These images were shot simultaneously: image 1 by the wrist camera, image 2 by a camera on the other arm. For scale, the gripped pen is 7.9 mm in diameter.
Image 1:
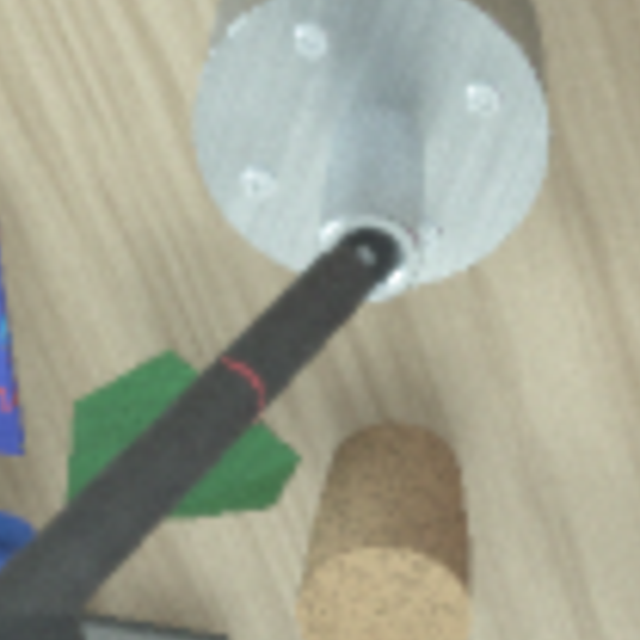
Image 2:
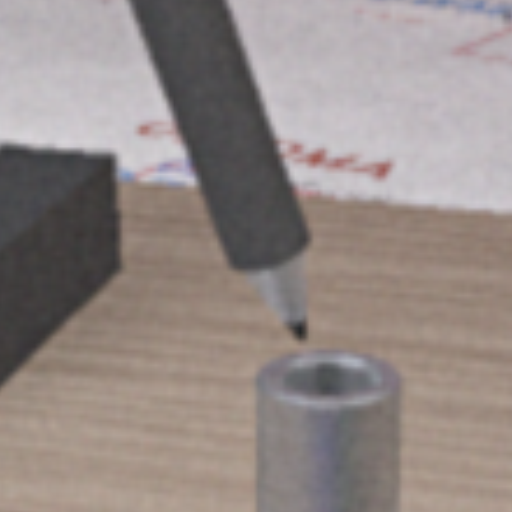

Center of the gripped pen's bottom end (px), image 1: (370, 249)
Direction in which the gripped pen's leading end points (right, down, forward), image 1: [0.54, -0.42, 0.73]
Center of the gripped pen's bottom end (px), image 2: (302, 339)
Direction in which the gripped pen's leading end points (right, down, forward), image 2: [0.27, 0.78, 0.56]
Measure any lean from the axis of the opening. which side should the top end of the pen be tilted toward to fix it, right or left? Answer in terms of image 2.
right
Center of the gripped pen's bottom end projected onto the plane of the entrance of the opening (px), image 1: (370, 238)
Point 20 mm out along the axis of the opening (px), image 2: (328, 161)
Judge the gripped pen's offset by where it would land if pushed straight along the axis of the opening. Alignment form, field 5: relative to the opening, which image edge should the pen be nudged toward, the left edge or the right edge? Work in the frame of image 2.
Right edge
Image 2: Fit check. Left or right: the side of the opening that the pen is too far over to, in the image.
Left
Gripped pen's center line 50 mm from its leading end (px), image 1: (216, 409)
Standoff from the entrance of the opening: 0.0027 m
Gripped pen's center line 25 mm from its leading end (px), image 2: (212, 94)
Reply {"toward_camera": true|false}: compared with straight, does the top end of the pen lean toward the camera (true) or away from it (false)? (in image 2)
{"toward_camera": true}
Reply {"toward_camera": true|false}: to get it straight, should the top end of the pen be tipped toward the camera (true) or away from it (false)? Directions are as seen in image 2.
{"toward_camera": false}
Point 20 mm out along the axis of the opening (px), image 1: (360, 347)
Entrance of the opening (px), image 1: (368, 259)
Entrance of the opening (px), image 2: (328, 374)
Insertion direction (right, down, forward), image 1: [0.25, -0.60, 0.76]
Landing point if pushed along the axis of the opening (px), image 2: (302, 366)
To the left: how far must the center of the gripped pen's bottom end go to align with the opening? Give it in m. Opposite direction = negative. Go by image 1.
+0.0001
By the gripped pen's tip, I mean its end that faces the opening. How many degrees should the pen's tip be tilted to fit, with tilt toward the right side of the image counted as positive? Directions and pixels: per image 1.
-17°
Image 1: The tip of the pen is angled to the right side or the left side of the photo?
It is angled to the right side.
